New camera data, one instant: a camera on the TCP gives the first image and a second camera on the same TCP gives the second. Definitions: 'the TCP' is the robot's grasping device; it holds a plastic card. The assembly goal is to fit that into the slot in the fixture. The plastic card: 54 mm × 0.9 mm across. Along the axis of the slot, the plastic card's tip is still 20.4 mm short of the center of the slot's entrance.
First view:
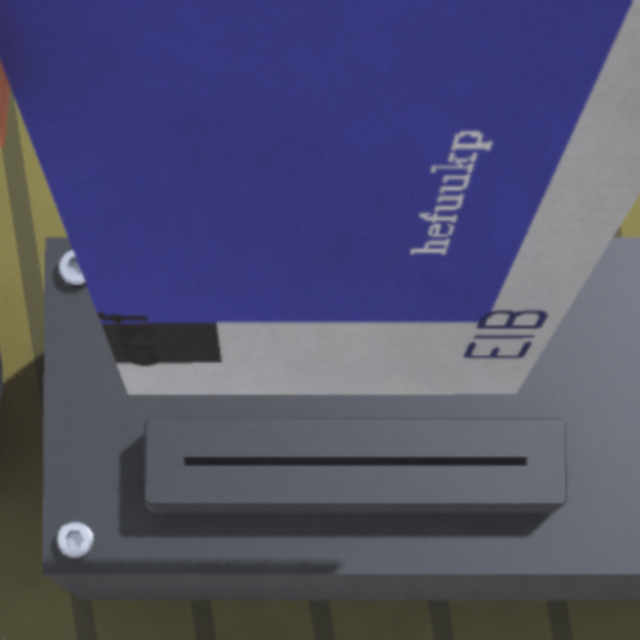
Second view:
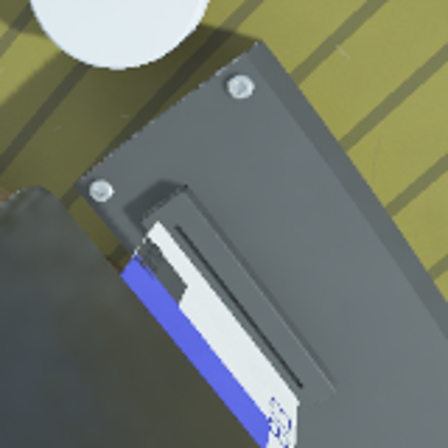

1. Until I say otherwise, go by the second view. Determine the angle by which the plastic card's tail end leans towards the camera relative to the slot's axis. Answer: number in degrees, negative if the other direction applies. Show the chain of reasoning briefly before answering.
Tip at x=229, y=314
30 mm back along its center line: x=213, y=372
If it were straight, that would be at x=206, y=377
The difference has a component of 6.8 px closer to the camera
At about 4.36 px/mm, that's 6.8 / 4.36 = 1.6 mm
Its tail end leans asin(1.6 / 30) = 3° that way, so its tip points farther from the camera
So: +3
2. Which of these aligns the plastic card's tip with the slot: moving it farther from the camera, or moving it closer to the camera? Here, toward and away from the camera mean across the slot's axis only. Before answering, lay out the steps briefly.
The second view: tip at x=229, y=314, slot at x=241, y=309
The first view: tip at x=321, y=391, slot at x=355, y=461
Let g be the gap along the axis, d the offset away from the second view's camera, and s the offset to the right in the second view
s ≈ -2.3 mm
In the second view it looks 1.9 mm out along the axis: 0.43 g + 0.9 d + 0.01 s = 1.9
In the first view it looks 7.5 mm out along the axis: 0.25 g - 0.57 d + 0.79 s = 7.5
Solving: g = 20.2 mm, d = -7.5 mm
So: farther
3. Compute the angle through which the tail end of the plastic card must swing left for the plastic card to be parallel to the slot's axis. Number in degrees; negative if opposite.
+2
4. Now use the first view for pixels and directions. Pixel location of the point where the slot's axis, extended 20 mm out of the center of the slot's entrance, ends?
x=367, y=426
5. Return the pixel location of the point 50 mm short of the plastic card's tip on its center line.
x=344, y=193
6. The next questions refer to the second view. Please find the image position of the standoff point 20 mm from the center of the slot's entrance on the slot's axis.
x=229, y=344
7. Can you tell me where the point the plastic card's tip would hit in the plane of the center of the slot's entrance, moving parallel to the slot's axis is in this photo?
x=241, y=280
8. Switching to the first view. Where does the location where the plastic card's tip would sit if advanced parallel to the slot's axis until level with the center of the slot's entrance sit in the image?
x=315, y=431
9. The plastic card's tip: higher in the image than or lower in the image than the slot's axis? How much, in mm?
higher, 4.8 mm
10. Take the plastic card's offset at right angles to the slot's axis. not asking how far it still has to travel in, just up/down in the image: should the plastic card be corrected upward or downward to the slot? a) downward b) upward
a
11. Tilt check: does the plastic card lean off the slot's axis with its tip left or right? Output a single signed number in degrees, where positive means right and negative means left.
0
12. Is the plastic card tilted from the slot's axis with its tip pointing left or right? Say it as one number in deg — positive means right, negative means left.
0
